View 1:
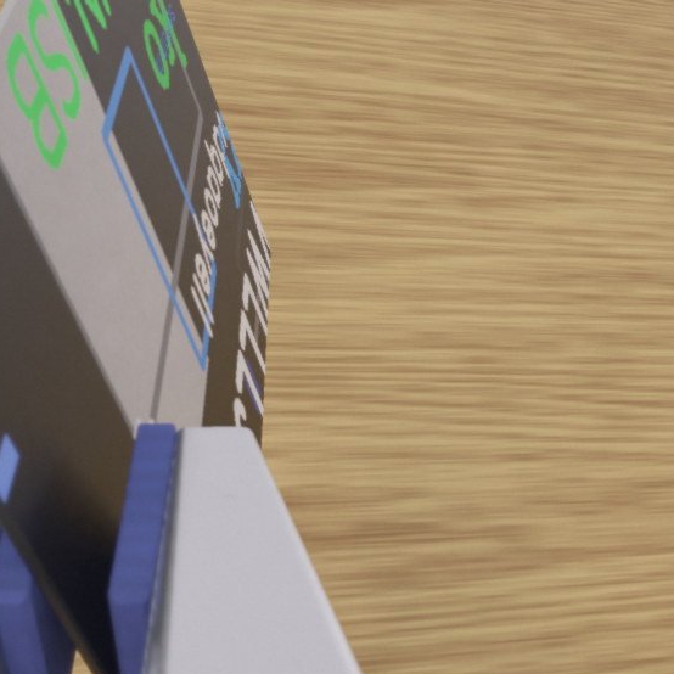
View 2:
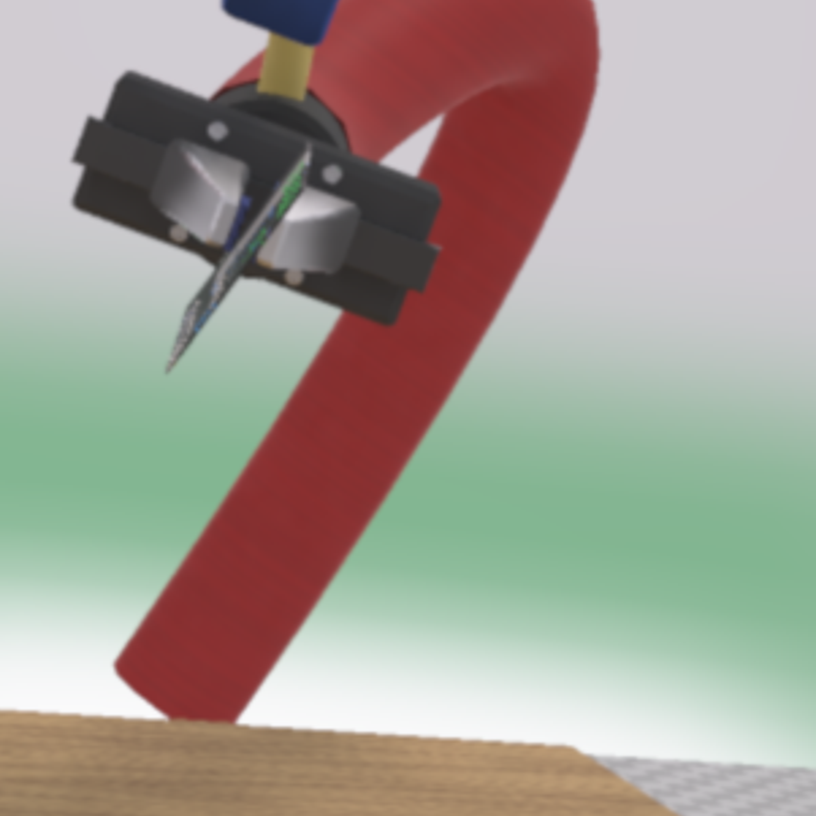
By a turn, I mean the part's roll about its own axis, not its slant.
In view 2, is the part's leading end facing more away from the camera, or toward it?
toward
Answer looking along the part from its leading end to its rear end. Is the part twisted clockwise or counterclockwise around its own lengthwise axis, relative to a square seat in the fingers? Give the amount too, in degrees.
clockwise, 15.8 degrees
